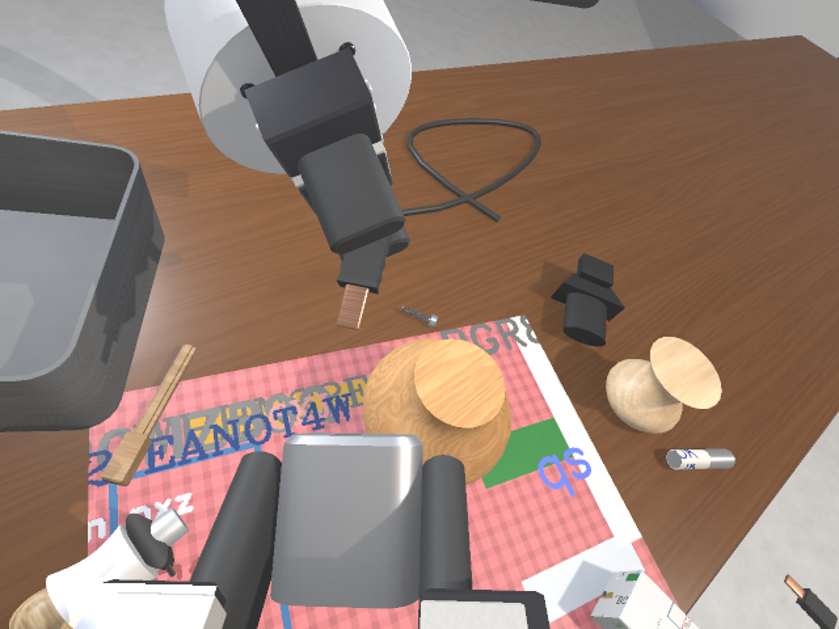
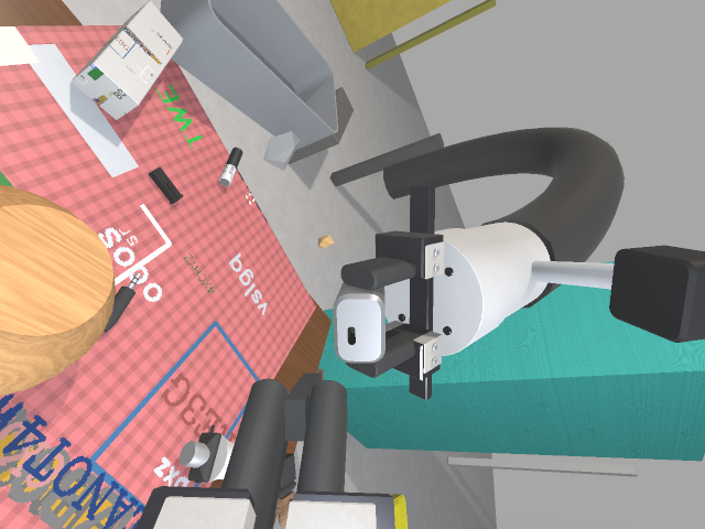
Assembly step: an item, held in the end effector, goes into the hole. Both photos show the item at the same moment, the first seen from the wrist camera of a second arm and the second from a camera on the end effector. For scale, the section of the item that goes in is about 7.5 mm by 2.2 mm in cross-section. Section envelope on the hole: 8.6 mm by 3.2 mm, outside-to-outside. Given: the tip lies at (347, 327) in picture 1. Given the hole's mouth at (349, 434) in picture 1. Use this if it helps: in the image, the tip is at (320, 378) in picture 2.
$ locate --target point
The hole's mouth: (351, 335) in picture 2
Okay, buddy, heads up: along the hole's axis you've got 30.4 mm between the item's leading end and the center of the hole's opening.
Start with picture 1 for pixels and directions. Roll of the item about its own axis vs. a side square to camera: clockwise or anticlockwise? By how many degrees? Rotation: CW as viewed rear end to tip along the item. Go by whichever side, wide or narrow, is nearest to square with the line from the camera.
12.8° clockwise

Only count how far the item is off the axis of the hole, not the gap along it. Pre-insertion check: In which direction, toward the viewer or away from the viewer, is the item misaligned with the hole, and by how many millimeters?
Away from the viewer, 10 mm

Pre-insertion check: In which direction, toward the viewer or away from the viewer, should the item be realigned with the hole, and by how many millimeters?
Toward the viewer, 10 mm
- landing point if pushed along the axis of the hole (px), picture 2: (332, 343)
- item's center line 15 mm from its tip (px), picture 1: (359, 281)
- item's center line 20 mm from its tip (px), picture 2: (307, 399)
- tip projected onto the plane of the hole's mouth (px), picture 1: (341, 432)
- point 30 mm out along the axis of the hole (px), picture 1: (355, 322)

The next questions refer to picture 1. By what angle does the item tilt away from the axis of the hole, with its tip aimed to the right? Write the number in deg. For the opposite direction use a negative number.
-10.6

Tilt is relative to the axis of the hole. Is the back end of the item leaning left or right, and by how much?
Right, 10.6°
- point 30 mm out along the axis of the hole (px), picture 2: (344, 368)
